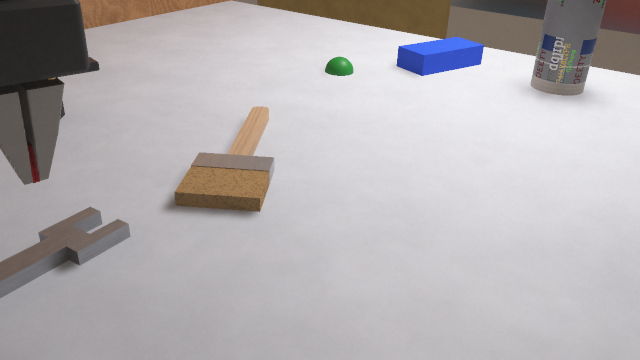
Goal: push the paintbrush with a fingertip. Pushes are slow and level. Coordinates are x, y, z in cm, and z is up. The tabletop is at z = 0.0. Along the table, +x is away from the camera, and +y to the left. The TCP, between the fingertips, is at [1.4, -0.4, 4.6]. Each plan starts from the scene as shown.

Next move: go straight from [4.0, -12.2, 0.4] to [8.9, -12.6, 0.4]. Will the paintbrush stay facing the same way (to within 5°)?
Yes.

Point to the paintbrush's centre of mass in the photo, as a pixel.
[236, 162]

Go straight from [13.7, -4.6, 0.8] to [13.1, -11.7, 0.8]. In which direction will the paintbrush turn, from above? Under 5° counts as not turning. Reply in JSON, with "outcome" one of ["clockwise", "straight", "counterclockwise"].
{"outcome": "straight"}

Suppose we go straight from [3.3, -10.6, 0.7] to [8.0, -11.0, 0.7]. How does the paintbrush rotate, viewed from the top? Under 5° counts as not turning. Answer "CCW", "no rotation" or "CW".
no rotation

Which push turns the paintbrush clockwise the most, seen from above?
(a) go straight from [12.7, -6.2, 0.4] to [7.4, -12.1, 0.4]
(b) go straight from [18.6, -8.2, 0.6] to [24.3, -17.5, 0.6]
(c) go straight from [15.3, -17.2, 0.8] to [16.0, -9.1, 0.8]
(b)

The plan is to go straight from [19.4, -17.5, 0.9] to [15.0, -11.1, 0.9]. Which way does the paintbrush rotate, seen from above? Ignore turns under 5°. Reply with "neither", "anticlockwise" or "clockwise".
anticlockwise

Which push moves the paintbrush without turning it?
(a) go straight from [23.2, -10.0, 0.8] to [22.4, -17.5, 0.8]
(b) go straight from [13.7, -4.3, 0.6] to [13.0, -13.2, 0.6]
(b)

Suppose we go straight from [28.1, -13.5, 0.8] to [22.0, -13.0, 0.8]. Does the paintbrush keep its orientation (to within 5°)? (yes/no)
yes

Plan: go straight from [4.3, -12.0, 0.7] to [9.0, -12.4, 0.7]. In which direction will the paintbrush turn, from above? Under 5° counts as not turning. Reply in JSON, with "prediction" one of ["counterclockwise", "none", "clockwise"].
{"prediction": "none"}
